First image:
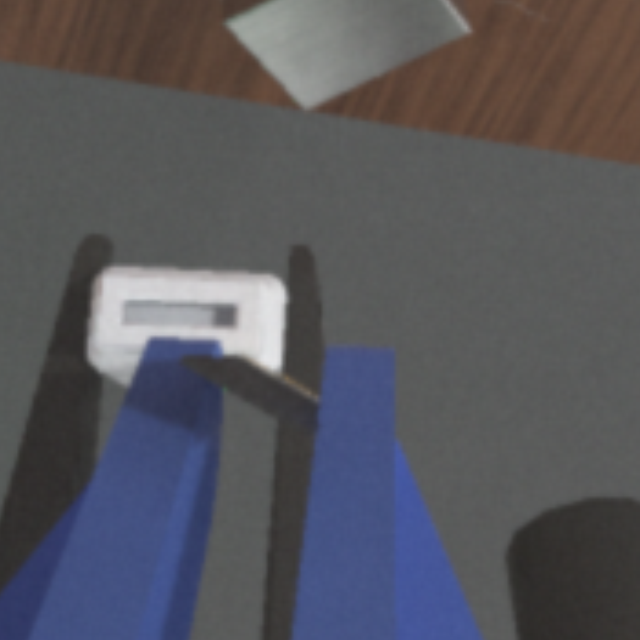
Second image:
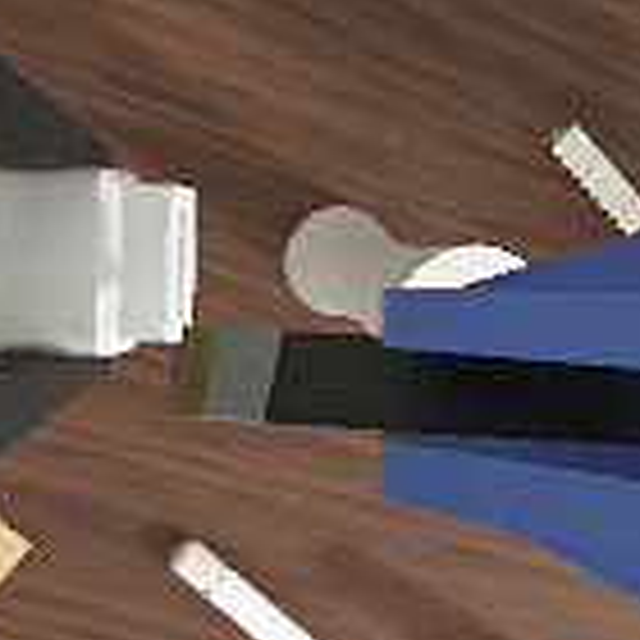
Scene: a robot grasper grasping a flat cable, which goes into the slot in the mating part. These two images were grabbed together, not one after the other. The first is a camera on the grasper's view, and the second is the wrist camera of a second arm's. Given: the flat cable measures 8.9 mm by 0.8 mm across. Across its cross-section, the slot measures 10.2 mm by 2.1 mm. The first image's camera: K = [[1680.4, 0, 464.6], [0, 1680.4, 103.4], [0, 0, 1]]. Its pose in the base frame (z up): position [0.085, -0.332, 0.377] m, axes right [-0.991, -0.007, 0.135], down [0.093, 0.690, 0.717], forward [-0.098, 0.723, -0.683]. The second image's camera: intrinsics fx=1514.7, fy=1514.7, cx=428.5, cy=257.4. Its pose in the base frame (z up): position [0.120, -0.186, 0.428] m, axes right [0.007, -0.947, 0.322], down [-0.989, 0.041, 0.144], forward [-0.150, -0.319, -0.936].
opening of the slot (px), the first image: [179, 312]
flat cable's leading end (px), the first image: [285, 382]
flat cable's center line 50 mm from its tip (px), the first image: [249, 396]
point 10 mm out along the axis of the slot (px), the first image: [166, 297]
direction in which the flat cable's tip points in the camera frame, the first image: [-0.06, 0.15, 0.99]
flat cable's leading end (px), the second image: [173, 370]
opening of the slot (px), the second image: [183, 263]
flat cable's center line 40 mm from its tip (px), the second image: [603, 394]
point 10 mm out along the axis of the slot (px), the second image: [283, 265]
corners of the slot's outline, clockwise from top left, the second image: [181, 210], [188, 211], [185, 315], [178, 316]
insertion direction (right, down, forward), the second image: [-0.98, -0.02, 0.18]
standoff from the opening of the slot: 1 mm
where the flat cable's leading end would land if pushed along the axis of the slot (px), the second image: [159, 370]
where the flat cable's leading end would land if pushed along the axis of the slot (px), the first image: [286, 384]
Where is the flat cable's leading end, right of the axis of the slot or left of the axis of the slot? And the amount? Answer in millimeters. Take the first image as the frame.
right, 10 mm
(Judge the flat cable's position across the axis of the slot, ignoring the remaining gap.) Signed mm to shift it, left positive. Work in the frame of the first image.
10 mm
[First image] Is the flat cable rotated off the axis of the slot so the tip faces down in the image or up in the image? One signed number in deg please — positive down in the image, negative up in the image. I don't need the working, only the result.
-6
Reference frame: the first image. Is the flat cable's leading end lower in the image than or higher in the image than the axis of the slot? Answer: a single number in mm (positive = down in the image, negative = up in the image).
6
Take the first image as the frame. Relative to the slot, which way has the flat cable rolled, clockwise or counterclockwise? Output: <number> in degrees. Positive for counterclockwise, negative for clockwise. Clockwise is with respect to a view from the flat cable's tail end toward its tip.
-27
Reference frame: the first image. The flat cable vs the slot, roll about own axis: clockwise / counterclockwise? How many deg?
clockwise, 27°
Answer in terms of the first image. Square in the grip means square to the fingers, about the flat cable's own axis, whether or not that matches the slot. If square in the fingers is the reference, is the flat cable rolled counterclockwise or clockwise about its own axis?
clockwise
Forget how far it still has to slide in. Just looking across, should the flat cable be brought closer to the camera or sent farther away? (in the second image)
farther away
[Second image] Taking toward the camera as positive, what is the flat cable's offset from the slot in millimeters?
5 mm
